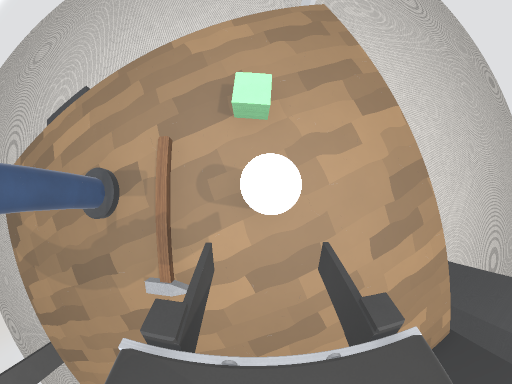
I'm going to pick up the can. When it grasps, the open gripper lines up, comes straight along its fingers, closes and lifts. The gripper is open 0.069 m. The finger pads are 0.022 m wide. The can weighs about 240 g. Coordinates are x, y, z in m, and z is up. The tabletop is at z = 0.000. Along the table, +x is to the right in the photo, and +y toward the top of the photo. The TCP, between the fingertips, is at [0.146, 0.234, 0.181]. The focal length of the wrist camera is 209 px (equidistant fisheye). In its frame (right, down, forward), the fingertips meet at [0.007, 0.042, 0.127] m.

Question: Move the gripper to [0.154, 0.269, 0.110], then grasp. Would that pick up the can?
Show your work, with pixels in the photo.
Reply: Open fingertips: [235, 202] and [306, 203]
Their height above the table: 0.110 m
Way in: clear.
The fingers overlap it by 0.026 m from their tips.
Width at the pads: 0.050 m
Once gripped, the pads press on it about 15° from head-on.
Weight: about 240 g
Center of mass: [266, 189]
The pads can hold that.
Answer: Yes

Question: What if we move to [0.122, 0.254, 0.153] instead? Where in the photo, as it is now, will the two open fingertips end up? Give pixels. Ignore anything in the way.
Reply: [188, 221] and [278, 222]

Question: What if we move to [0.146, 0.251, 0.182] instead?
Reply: [212, 230] and [321, 230]

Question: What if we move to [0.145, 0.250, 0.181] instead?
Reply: [211, 231] and [319, 231]

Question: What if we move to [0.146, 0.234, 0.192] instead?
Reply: [209, 260] and [325, 259]

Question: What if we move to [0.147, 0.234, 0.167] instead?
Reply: [217, 252] and [315, 251]

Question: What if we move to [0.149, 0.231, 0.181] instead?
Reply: [218, 261] and [324, 260]

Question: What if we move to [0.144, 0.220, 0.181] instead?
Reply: [210, 277] and [316, 276]

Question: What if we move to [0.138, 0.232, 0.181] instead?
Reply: [200, 259] and [308, 260]
